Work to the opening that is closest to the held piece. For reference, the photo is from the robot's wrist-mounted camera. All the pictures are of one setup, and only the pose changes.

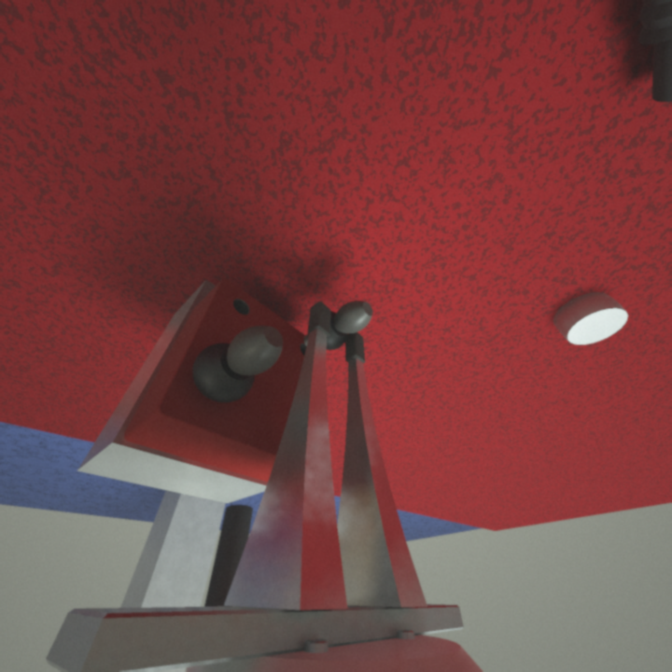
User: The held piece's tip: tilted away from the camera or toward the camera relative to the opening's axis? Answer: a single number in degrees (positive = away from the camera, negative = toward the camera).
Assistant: 11.1
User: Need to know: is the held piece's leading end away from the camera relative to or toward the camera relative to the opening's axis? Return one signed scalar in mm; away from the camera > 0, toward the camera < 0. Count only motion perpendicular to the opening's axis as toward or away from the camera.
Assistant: 3
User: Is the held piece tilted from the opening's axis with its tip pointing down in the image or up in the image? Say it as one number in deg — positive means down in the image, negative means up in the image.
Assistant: -3.5
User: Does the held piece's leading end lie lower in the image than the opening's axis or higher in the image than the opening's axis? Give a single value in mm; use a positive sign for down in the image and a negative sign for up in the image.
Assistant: -4
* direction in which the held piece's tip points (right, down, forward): [-0.69, 0.36, 0.63]

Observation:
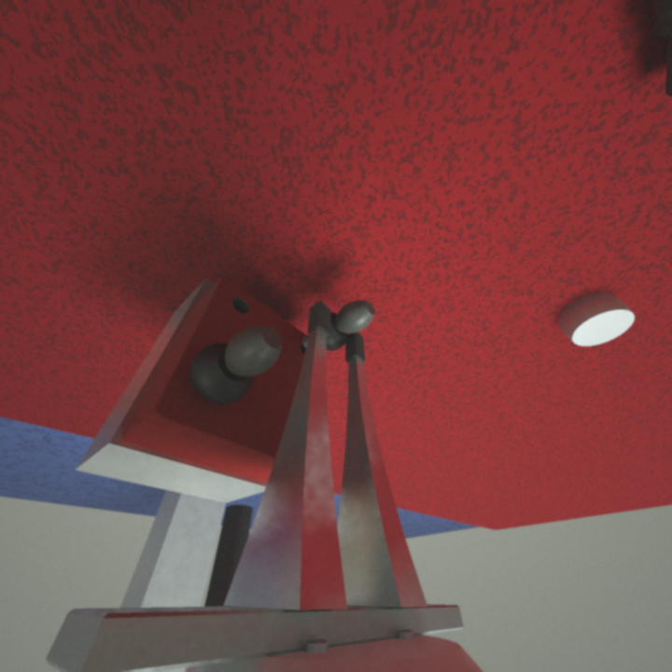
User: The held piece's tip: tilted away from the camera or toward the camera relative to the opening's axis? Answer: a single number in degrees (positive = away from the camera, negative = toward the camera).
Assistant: 4.8
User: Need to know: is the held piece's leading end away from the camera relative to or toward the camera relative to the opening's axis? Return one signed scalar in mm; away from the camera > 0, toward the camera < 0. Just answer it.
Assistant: 3
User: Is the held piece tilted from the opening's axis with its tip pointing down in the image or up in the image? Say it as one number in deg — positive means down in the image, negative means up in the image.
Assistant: -2.9
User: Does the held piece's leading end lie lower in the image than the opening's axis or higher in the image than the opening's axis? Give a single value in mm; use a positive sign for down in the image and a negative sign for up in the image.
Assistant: -3
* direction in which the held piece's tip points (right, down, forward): [-0.74, 0.39, 0.55]

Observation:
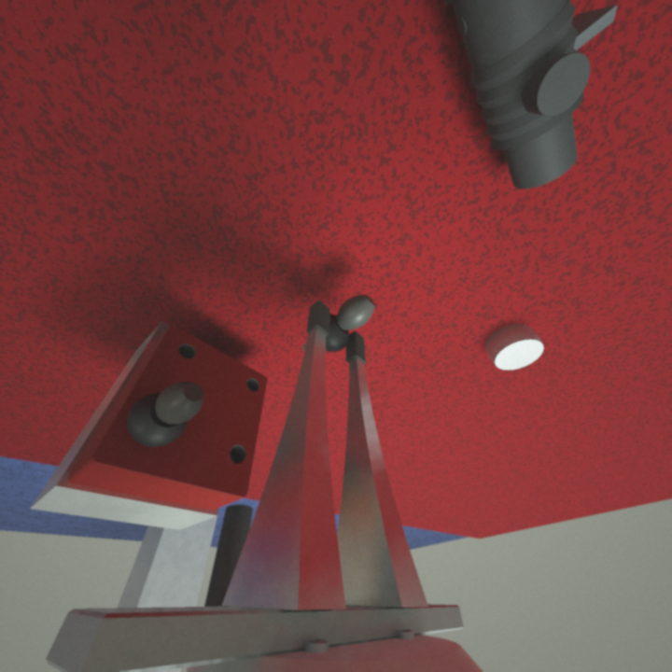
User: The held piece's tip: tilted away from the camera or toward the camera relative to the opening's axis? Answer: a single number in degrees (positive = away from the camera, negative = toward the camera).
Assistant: -6.1
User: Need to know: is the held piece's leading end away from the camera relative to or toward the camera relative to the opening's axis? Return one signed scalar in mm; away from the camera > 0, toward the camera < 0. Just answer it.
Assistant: 0
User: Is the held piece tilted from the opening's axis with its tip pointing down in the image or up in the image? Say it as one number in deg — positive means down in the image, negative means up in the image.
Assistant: 4.3
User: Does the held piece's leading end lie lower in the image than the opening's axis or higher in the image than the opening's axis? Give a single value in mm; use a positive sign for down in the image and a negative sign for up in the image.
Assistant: 2
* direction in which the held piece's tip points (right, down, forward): [-0.74, 0.58, 0.34]

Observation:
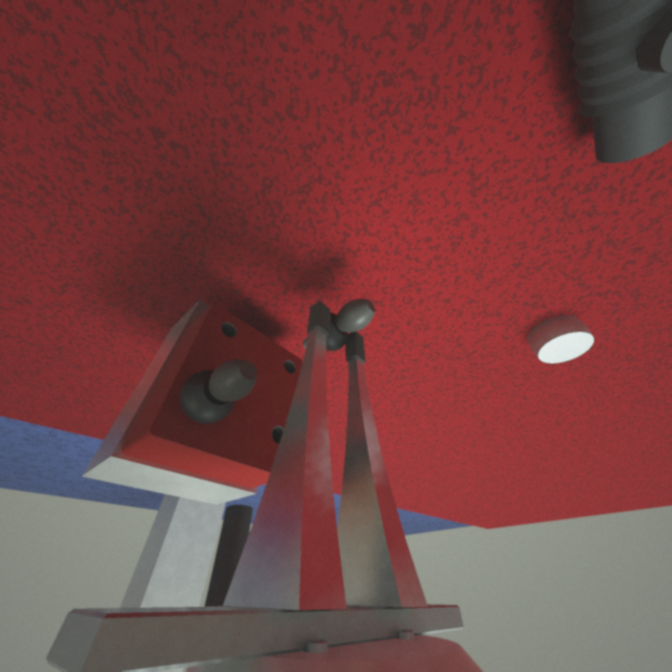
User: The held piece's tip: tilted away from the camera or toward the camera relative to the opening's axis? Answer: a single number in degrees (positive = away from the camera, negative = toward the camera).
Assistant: 0.0
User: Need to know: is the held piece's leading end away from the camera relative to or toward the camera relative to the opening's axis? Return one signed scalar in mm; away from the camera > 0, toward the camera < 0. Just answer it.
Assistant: -5
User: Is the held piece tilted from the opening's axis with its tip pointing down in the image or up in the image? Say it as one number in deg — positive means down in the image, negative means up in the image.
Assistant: 0.0
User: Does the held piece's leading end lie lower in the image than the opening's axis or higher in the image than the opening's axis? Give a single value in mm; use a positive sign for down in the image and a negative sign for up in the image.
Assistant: -6
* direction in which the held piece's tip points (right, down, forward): [-0.75, 0.45, 0.49]

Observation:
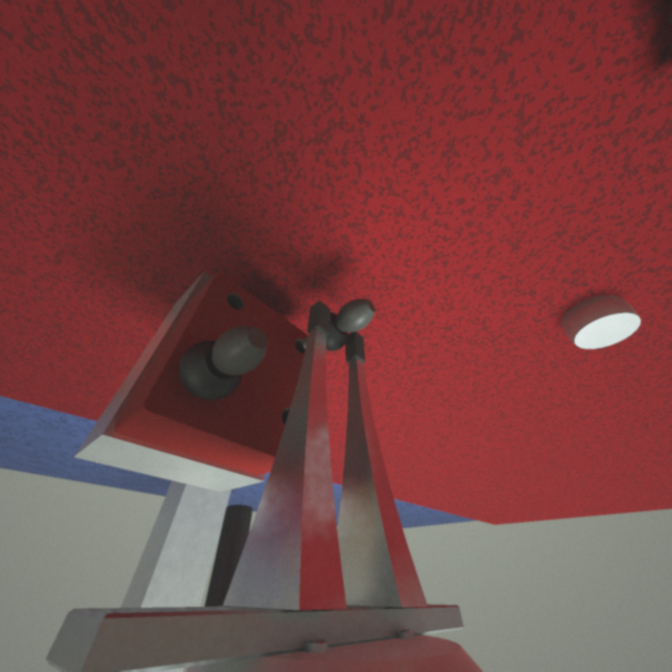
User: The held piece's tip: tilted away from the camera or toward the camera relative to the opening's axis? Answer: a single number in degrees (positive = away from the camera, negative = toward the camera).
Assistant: -1.9
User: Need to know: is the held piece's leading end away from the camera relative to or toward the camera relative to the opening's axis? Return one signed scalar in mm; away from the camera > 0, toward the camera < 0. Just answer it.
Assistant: 1
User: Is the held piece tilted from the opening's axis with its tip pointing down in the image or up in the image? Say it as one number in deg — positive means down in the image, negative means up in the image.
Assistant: 1.2
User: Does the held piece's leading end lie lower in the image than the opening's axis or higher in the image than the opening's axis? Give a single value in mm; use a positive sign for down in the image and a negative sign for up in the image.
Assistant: 1
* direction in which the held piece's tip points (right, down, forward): [-0.75, 0.45, 0.49]

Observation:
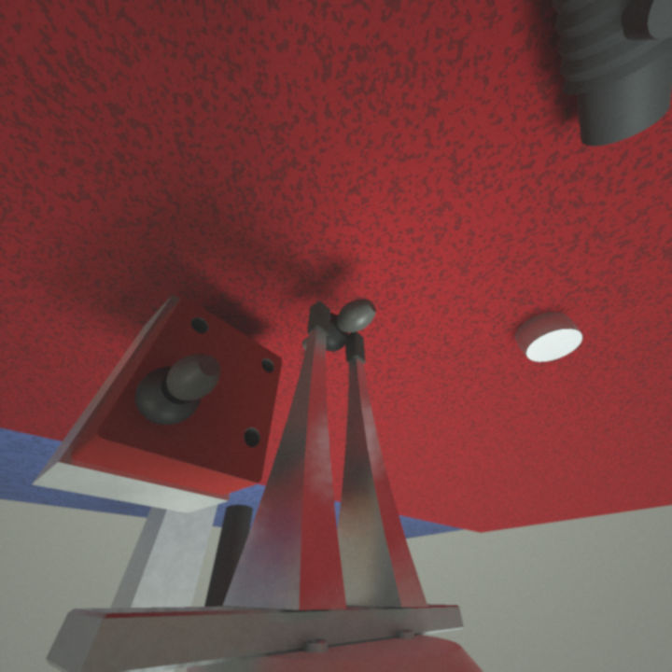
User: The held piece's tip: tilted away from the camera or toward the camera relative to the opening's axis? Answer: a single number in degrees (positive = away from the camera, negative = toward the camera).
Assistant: -1.4
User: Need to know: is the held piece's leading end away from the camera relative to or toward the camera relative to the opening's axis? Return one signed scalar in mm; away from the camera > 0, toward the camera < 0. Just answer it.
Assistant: 6
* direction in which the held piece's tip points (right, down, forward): [-0.77, 0.46, 0.45]

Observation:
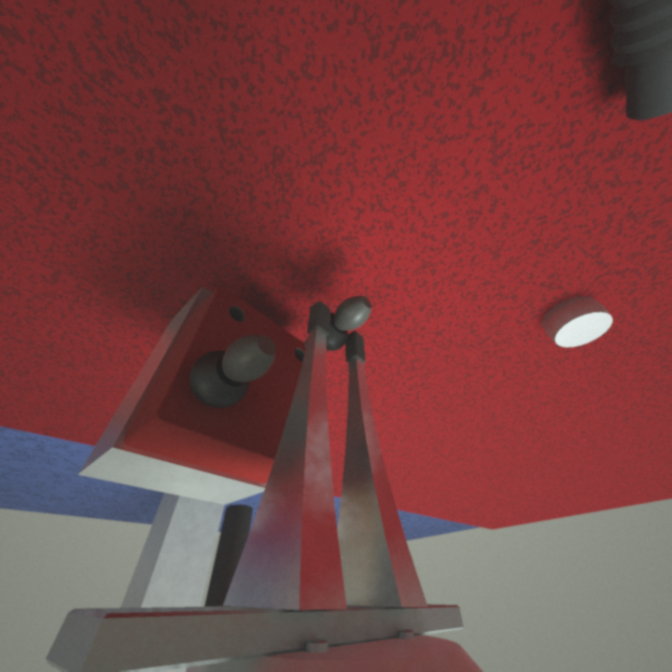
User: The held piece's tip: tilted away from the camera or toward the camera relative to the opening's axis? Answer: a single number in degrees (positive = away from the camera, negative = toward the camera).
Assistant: 6.0
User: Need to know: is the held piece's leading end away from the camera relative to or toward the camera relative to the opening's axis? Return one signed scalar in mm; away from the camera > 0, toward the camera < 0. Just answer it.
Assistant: -1
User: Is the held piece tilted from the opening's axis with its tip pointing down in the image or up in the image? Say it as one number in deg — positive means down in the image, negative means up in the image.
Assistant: 3.6
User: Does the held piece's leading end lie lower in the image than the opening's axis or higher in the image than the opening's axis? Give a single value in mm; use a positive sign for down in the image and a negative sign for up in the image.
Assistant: -1
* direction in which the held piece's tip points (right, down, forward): [-0.67, 0.50, 0.55]

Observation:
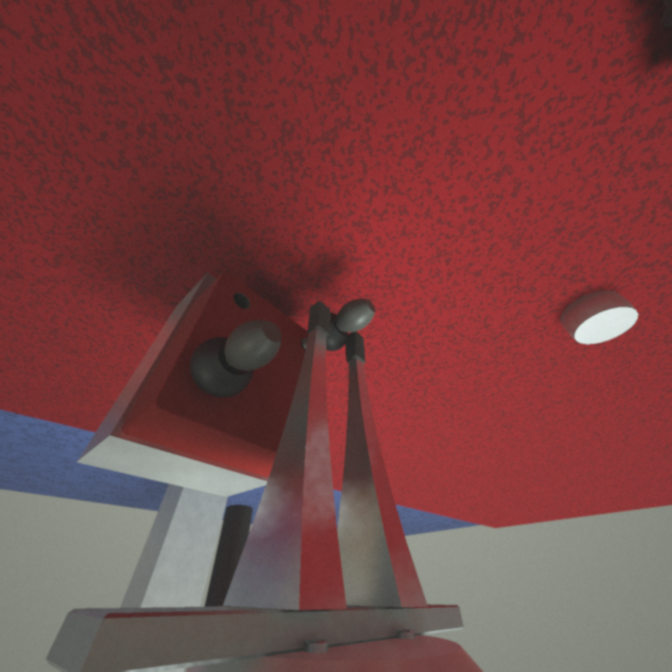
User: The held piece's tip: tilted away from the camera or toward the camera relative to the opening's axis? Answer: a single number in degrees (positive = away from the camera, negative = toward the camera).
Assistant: 0.0
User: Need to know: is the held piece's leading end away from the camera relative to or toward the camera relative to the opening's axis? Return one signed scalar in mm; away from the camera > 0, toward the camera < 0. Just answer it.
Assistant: 0
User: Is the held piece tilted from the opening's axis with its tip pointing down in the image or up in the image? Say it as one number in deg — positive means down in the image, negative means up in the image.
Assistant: 0.0
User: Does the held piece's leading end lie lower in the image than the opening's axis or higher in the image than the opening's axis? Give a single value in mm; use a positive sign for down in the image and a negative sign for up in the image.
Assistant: 0
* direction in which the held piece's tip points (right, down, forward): [-0.75, 0.45, 0.49]
